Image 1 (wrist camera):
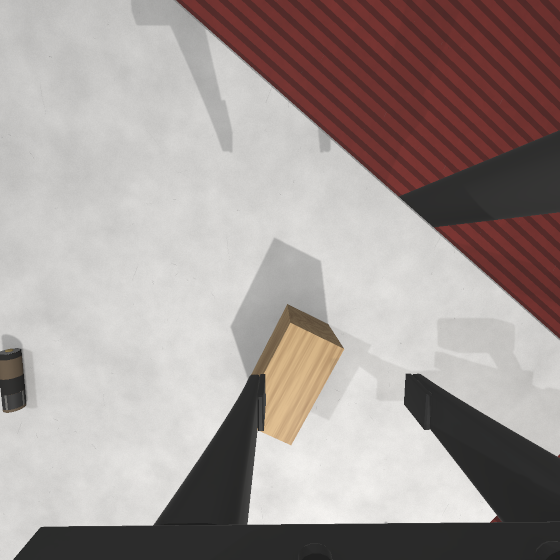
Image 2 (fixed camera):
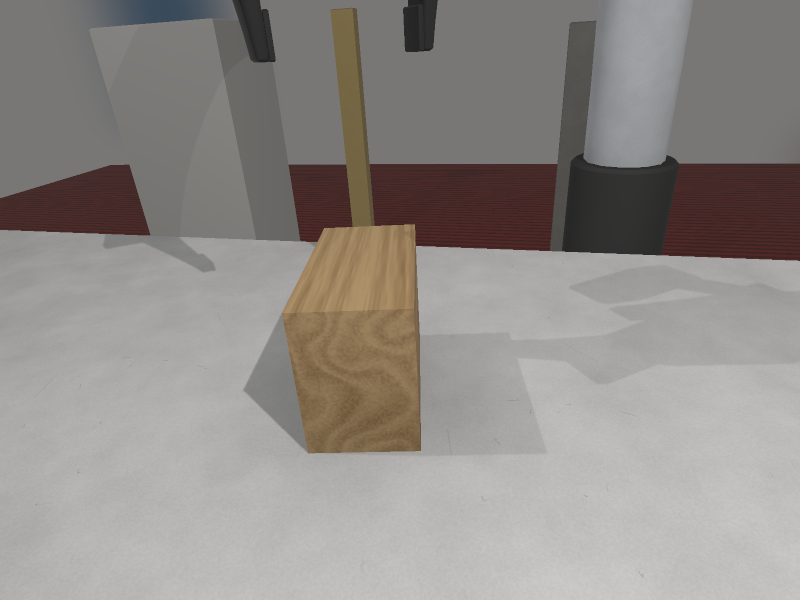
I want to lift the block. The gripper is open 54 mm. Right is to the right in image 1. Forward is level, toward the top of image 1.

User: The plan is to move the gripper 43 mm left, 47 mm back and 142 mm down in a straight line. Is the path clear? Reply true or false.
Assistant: false
